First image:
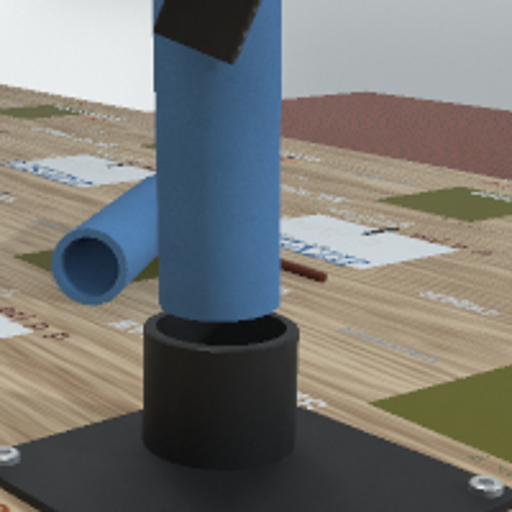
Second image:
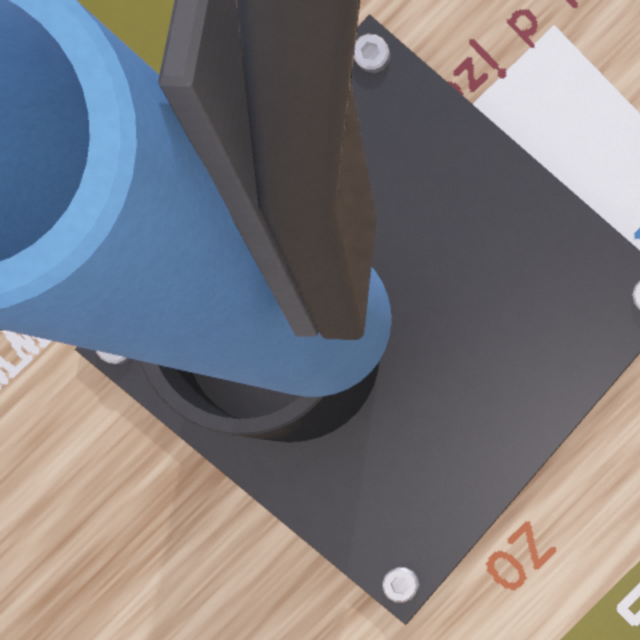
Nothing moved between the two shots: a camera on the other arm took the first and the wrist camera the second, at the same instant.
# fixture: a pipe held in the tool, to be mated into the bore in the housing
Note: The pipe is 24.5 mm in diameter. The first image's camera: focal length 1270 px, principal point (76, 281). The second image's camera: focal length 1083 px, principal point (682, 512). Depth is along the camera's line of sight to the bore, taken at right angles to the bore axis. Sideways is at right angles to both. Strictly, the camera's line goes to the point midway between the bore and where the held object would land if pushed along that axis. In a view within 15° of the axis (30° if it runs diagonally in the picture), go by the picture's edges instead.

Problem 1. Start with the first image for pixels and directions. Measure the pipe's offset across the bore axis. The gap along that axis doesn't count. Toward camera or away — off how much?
13.8 mm toward the camera.
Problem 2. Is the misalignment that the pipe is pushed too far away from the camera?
No
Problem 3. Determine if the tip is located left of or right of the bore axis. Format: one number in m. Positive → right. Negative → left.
-0.0004
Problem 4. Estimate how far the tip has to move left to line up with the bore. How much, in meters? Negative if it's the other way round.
-0.0004
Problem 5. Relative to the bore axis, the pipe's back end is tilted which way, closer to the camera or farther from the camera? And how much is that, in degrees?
closer, 1°
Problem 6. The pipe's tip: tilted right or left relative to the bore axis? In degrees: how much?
right, 2°
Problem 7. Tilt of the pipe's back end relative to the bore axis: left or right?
left
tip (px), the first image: (219, 302)
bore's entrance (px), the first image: (220, 325)
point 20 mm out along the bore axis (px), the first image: (222, 235)
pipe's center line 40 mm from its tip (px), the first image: (217, 107)
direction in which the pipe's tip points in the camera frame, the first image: [0.04, 0.96, 0.28]
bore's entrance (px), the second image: (239, 332)
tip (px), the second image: (310, 317)
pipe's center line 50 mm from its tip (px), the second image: (193, 256)
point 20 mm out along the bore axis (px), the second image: (191, 311)
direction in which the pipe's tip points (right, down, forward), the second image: [-0.09, -0.05, 1.00]
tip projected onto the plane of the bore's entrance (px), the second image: (326, 326)
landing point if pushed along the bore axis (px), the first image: (218, 345)
